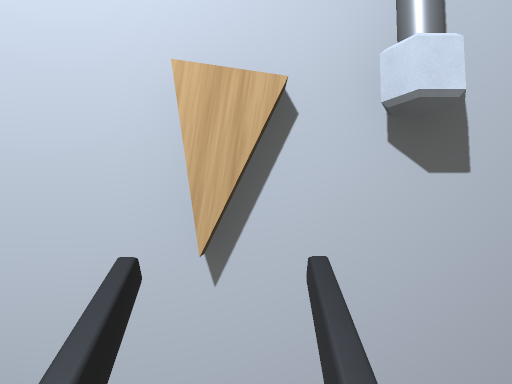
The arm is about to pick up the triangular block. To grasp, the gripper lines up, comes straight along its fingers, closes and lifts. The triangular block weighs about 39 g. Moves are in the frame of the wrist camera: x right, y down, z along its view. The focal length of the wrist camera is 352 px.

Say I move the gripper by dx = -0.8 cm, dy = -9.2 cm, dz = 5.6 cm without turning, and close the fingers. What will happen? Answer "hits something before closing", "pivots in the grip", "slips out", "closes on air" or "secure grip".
closes on air
